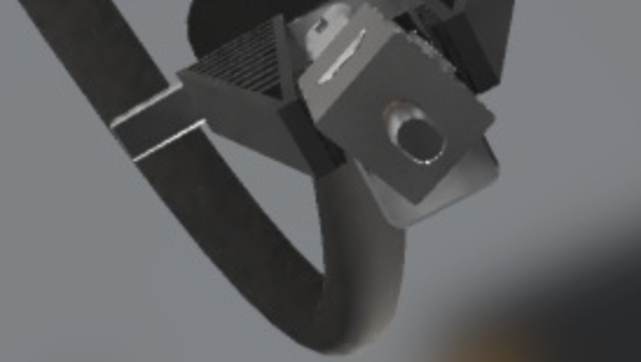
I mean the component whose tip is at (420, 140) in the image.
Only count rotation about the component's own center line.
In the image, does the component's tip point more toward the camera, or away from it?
Toward
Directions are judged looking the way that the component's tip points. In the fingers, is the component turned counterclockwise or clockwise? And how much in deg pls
Clockwise, 21°
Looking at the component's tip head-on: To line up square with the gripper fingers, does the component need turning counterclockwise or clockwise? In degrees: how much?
Clockwise, 21°
